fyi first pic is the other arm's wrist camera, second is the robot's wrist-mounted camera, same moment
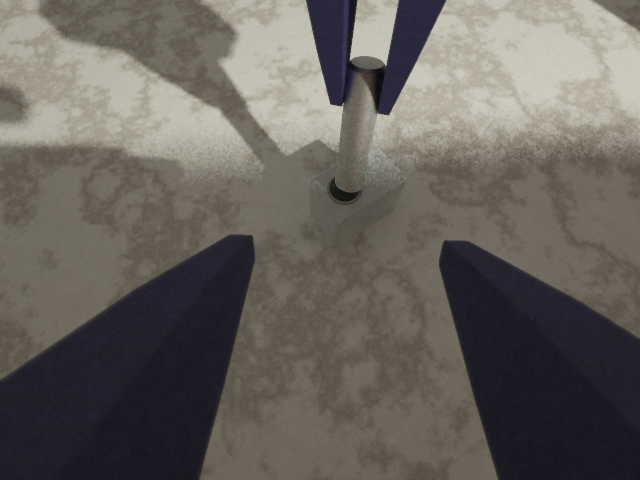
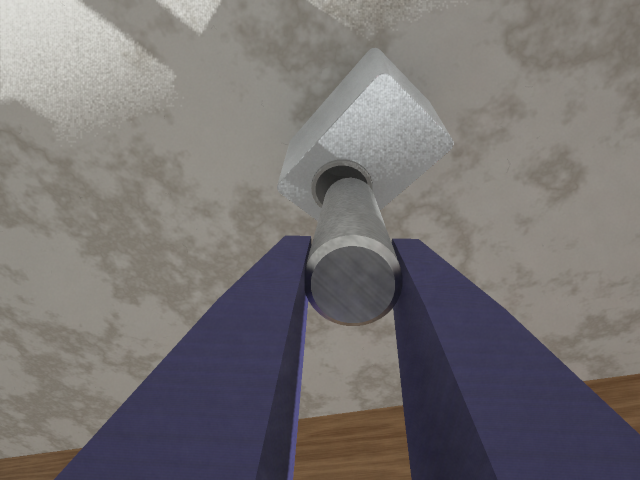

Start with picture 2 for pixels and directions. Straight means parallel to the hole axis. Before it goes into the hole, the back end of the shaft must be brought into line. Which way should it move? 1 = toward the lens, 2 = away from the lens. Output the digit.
2

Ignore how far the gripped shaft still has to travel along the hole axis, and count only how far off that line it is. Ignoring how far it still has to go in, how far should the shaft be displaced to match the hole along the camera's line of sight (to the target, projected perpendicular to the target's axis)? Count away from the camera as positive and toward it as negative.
-1.3 mm

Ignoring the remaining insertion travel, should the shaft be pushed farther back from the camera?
No.

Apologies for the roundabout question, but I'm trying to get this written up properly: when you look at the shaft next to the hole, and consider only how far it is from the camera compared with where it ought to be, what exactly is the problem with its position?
It's too far from the camera

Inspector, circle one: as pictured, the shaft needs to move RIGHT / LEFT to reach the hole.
Left

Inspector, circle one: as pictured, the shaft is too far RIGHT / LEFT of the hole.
Right
